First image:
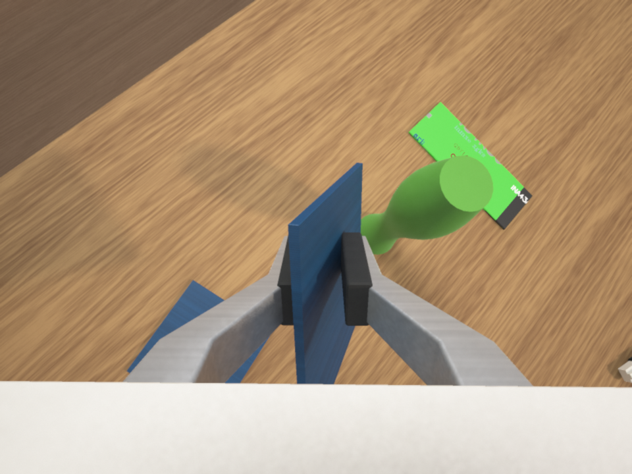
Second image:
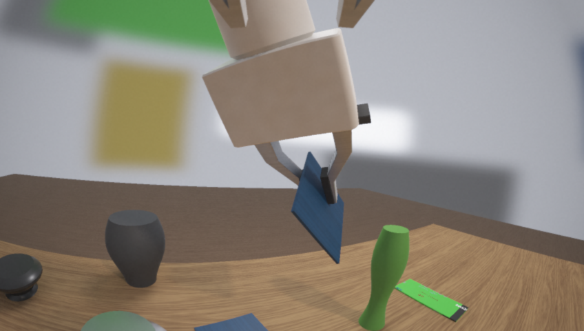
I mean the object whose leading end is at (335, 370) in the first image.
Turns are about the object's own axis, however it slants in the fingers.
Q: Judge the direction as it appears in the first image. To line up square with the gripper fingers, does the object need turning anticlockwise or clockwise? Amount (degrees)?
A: 17 deg anticlockwise
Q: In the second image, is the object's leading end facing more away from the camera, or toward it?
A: toward
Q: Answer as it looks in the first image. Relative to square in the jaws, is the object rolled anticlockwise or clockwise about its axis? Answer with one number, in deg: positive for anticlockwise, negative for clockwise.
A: -17
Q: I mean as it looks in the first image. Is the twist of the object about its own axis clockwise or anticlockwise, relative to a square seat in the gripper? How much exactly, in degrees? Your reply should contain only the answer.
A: 17 deg clockwise
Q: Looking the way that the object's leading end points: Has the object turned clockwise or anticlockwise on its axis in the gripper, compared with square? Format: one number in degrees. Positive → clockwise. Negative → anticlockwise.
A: 17
